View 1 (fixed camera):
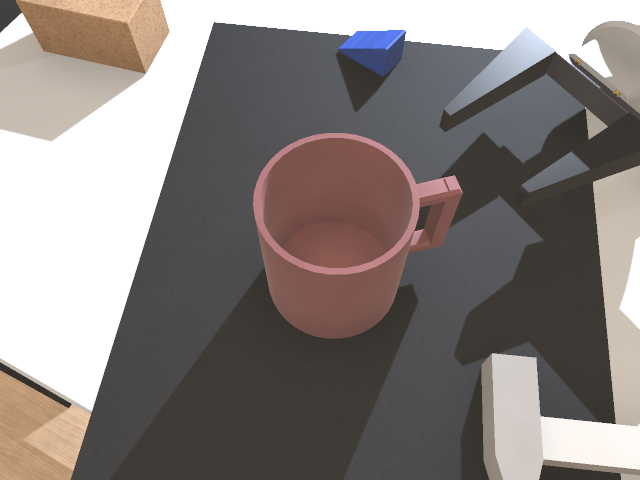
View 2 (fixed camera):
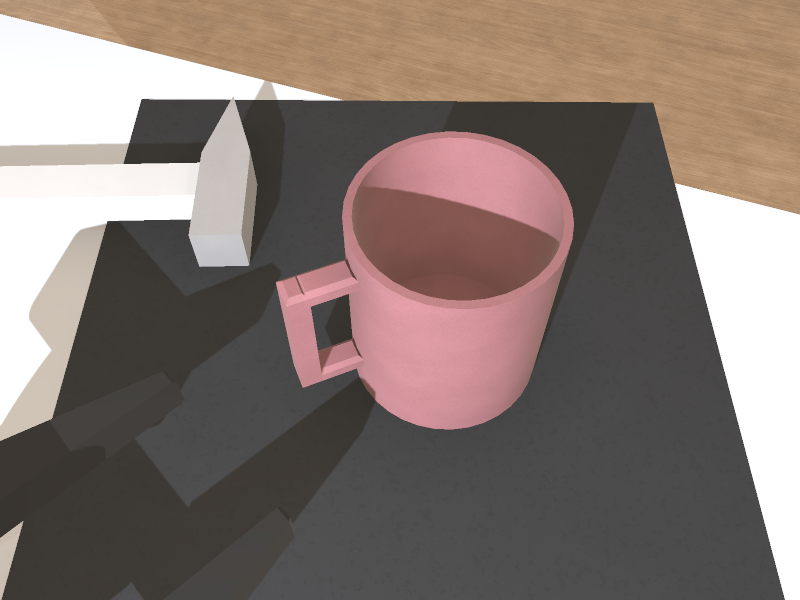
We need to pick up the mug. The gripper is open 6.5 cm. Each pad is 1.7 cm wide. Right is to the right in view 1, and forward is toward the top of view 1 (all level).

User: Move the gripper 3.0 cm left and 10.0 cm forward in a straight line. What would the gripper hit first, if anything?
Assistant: Nothing
